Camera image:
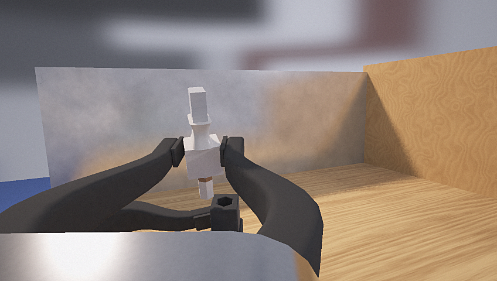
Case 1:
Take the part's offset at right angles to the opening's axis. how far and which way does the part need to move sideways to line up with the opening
8.4 mm right
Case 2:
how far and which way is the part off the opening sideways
8.4 mm left
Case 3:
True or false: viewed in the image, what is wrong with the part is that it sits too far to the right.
False
